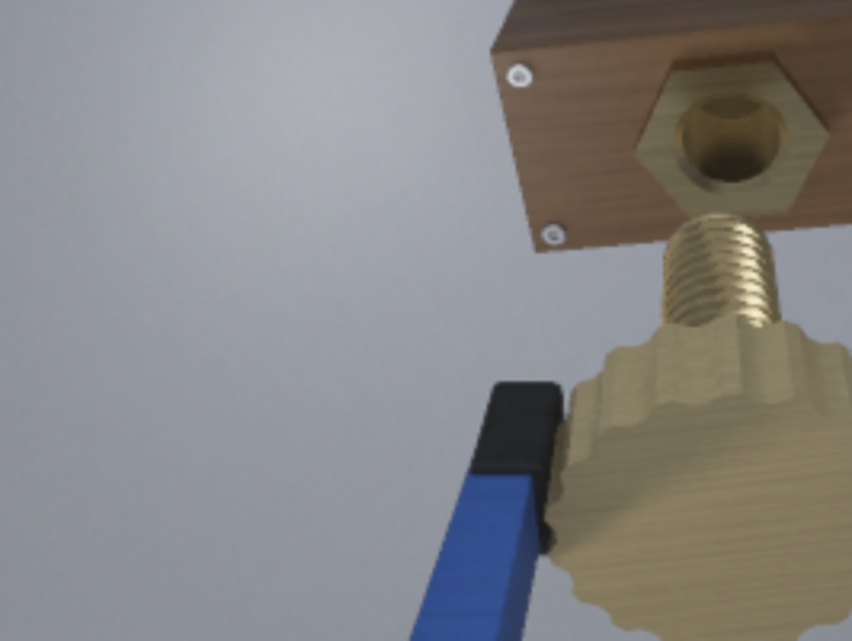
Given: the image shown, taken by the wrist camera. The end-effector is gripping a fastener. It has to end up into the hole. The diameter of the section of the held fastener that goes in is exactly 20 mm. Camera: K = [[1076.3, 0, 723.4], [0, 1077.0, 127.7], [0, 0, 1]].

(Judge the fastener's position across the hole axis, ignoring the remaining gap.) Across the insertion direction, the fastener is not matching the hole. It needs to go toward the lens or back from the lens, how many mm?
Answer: Toward the lens, 4.0 mm.
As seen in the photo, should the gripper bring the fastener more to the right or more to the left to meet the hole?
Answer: It should bring it more to the right.
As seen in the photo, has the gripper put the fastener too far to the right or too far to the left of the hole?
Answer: It has put it too far to the left.
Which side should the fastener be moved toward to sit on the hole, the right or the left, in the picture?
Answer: right
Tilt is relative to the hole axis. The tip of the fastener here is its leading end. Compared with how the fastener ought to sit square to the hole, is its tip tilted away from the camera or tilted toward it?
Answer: Toward it
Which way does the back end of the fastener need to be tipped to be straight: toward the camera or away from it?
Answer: The back end needs to be tipped toward the camera.
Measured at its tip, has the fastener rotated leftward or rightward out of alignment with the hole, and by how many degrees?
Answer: Leftward, 2°
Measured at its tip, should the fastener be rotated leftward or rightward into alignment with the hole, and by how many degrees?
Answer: Rightward, 2°
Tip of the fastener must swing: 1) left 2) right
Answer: 2
